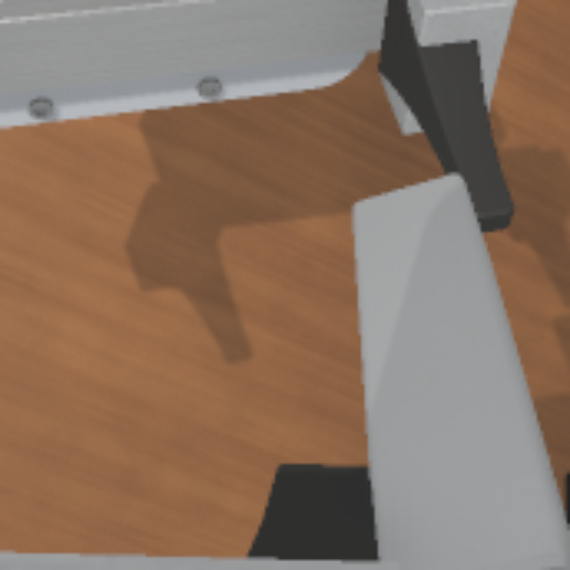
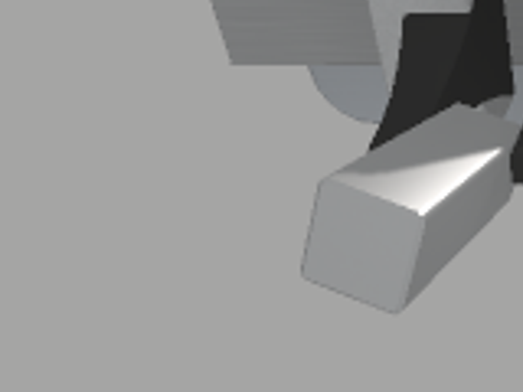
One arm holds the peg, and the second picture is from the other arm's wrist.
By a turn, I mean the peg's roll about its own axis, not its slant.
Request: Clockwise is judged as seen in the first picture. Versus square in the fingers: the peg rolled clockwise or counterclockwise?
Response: counterclockwise
